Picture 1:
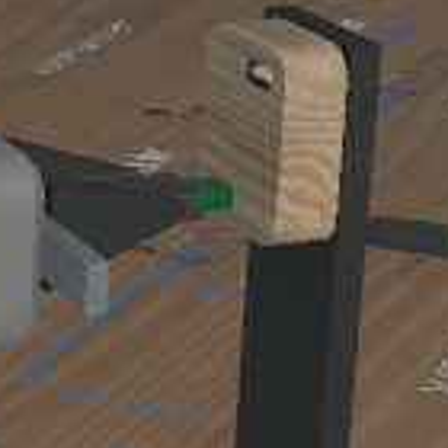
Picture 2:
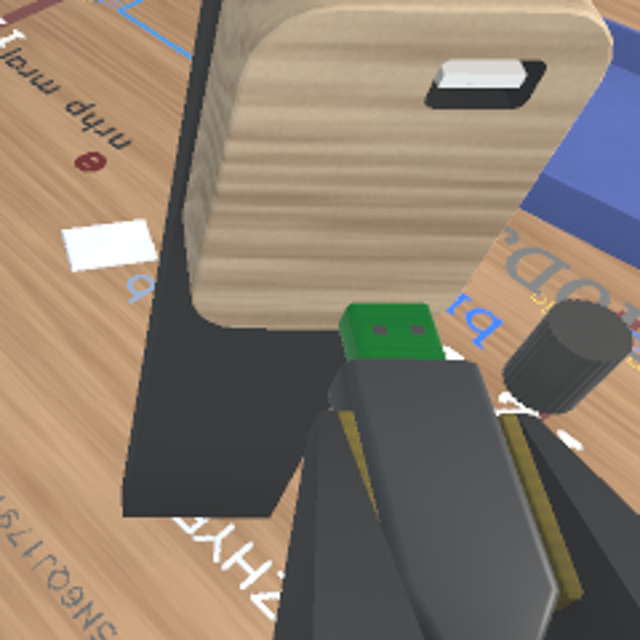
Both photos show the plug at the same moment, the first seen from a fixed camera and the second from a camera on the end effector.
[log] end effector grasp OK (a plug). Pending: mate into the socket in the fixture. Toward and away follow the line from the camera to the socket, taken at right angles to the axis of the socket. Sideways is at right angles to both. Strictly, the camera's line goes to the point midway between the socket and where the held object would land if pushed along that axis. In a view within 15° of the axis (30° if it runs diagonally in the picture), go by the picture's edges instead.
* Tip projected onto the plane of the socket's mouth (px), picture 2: [371, 277]
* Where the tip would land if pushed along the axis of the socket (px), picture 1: [247, 189]
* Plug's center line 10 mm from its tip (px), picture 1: [190, 195]
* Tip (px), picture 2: [382, 315]

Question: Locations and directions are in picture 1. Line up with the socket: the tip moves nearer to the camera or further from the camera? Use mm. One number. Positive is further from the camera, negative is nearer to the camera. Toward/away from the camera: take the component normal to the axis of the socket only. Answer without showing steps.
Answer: -13.4

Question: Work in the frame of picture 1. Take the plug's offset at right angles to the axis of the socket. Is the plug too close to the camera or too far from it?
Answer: Too far
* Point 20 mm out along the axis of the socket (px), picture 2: [541, 203]
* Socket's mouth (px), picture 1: [259, 74]
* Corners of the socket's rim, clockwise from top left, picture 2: [442, 59], [552, 60], [523, 109], [420, 108]

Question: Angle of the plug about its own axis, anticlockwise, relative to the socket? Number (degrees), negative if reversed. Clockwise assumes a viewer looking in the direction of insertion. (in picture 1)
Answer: 0
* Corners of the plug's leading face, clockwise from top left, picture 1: [212, 174], [235, 188], [233, 210], [211, 195]
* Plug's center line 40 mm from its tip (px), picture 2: [458, 576]
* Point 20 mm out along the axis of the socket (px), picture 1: [193, 80]
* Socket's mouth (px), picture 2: [484, 85]
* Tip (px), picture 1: [223, 192]

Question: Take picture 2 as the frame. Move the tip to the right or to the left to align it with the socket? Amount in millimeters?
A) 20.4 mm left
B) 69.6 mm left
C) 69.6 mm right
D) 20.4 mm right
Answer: D
